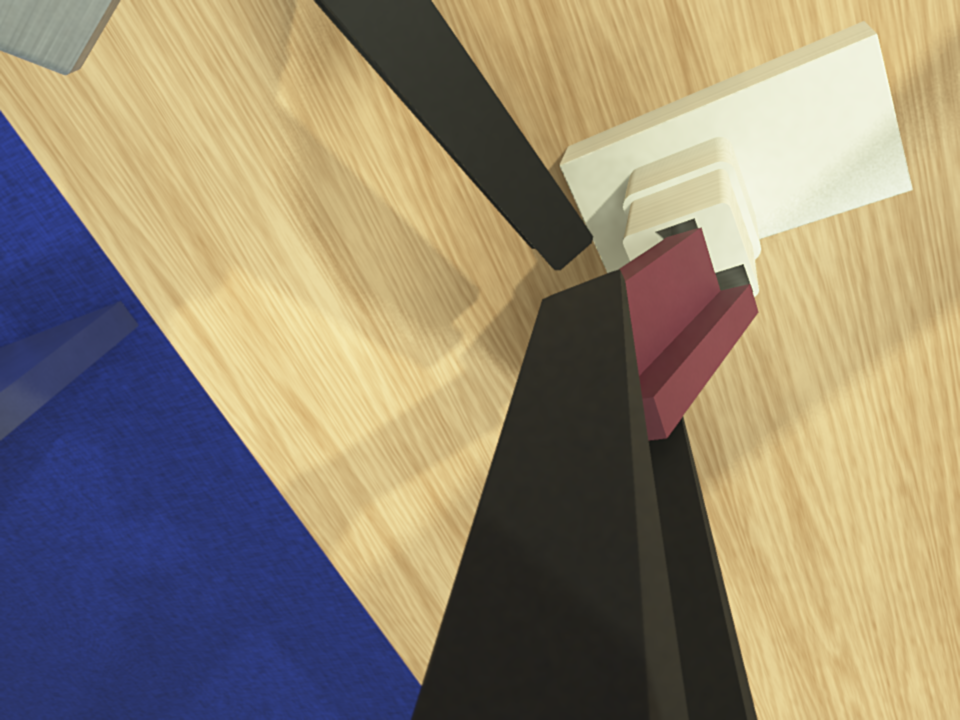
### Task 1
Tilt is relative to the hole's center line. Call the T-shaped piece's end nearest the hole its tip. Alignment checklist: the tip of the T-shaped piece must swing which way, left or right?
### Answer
left
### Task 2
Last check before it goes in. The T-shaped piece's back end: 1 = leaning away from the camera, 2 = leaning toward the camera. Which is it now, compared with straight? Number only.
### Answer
2
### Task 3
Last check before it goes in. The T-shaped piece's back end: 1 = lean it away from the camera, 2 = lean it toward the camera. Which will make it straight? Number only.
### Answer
1
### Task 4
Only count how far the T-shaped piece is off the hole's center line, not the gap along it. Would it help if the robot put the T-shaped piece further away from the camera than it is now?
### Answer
Yes
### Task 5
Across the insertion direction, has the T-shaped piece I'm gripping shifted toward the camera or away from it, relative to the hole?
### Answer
It has shifted toward the camera.
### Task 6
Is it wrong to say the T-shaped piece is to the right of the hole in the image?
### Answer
No
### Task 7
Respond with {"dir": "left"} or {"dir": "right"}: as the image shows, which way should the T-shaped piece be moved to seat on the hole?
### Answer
{"dir": "left"}
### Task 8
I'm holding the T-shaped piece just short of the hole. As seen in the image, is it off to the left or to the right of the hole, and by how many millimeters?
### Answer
To the right, 2 mm
